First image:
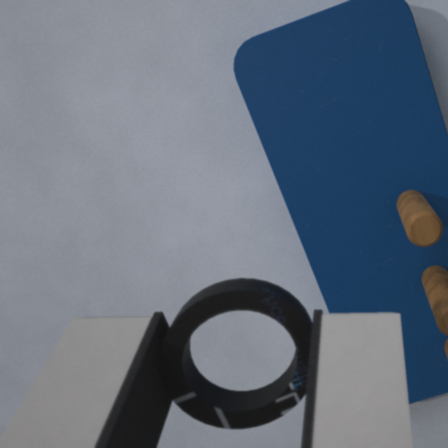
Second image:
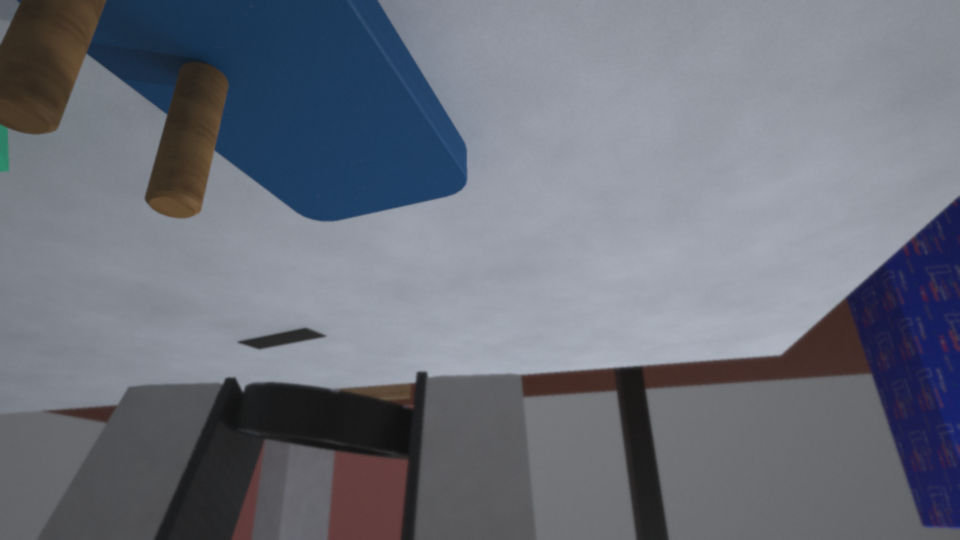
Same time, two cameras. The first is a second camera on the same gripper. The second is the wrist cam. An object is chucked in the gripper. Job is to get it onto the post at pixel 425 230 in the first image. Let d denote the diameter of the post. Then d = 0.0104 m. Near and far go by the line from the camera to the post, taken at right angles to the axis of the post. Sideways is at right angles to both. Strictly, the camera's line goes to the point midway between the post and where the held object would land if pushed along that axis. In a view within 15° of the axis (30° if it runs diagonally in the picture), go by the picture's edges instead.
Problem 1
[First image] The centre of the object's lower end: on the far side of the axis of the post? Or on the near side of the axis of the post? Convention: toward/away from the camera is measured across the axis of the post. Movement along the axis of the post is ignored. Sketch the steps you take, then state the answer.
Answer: The first image: leading end at (244, 344), post at (425, 230)
The second image: leading end at (337, 402), post at (172, 208)
Let g be the gap along the axis, d the offset away from the first image's camera, and s the offset to the right in the first image
s ≈ -39.8 mm
In the first image it looks 3.2 mm out along the axis: 0.3 g + 0.81 d + 0.51 s = 3.2
In the second image it looks 23.5 mm out along the axis: 0.89 g - 0.4 d + 0.23 s = 23.5
Solving: g = 42.6 mm, d = 13.2 mm
Final answer: Far side

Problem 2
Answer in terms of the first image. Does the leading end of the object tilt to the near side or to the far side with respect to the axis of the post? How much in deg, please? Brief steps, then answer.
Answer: Leading end at (244, 344)
10 mm back along its center line: (238, 372)
If it were straight, that would be at (229, 374)
The difference has a component of 1.8 px to the near side
At about 5.2 px/mm, that's 1.8 / 5.2 = 0.3 mm
Its back end leans asin(0.3 / 10) = 2° that way, so its leading end points to the far side
Final answer: 2 degrees to the far side

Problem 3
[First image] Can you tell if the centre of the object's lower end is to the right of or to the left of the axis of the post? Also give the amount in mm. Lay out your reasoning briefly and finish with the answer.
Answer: Leading end at (244, 344), post at (425, 230)
Gap along the axis ≈ 42.9 mm
Pushed straight on, it lands at (282, 267)
Its miss has a component of 141.0 px left
Scale that way ≈ 3.54 px/mm
Offset = 141.0 / 3.54 = 39.8 mm
Final answer: 39.8 mm left
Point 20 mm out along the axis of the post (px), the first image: (437, 252)
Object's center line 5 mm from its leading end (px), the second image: (329, 435)
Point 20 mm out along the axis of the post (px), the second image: (150, 298)
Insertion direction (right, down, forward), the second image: [-0.03, -0.91, 0.42]
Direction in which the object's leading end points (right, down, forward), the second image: [0.13, -0.91, 0.39]
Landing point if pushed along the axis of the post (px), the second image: (356, 171)
